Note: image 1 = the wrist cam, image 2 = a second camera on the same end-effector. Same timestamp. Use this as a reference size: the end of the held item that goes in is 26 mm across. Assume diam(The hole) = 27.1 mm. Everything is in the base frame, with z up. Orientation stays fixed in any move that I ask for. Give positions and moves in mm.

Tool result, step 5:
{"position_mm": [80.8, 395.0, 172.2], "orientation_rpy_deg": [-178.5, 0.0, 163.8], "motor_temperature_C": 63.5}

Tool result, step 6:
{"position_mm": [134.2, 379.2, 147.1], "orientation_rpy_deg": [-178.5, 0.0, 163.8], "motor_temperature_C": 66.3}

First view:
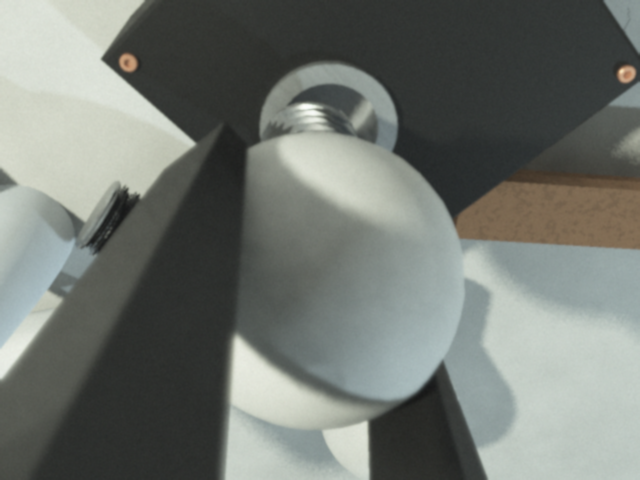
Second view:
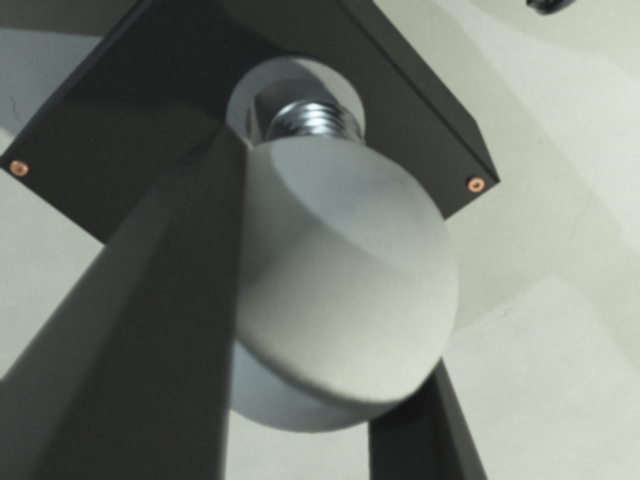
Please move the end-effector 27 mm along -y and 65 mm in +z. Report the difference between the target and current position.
[0.0, -27.0, 65.0]
